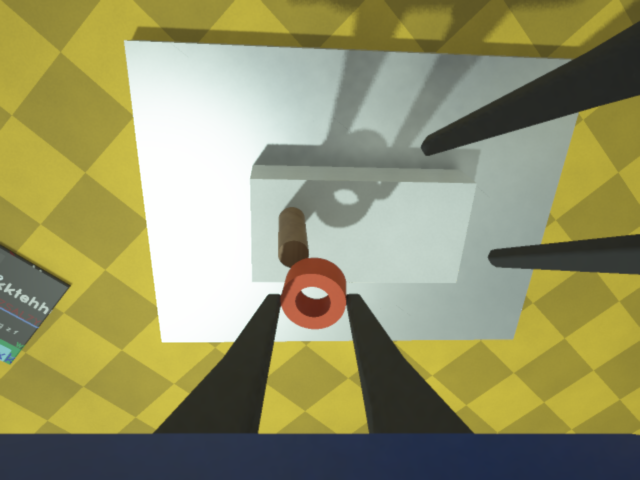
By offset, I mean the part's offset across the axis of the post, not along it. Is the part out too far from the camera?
Yes
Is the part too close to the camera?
No.
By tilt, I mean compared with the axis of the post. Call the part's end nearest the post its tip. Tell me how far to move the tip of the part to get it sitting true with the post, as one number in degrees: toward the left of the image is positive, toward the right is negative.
9°
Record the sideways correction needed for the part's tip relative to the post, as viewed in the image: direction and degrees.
Left, 9°
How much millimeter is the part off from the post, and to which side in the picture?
6.3 mm to the right
